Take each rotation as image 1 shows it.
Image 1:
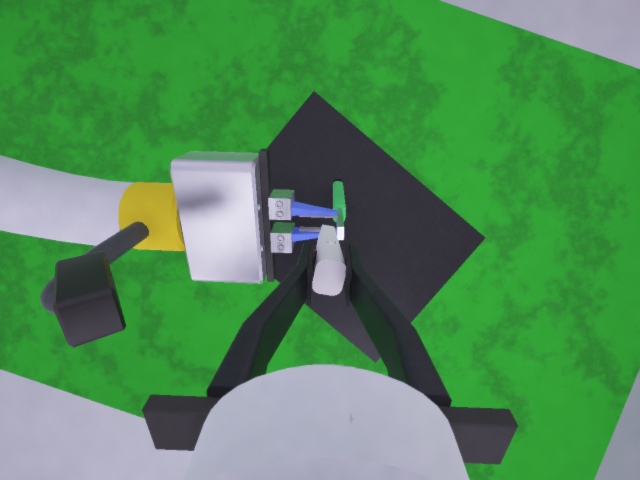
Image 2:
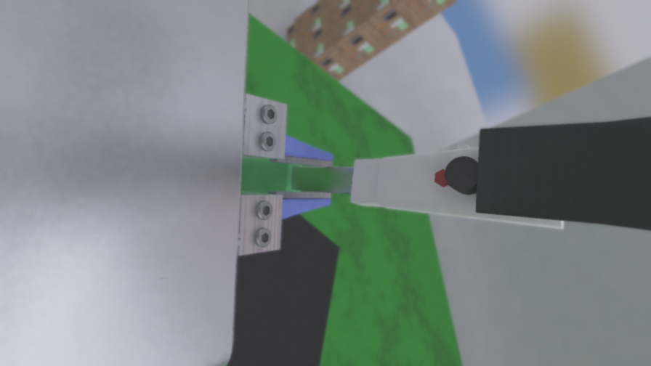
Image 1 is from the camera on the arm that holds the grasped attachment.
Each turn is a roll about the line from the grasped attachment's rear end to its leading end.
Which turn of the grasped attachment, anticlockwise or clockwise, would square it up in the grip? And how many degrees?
Anticlockwise, 9.7 degrees
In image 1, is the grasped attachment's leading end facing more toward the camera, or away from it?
Away
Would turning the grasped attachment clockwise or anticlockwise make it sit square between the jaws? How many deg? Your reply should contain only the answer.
Anticlockwise, 9.7 degrees
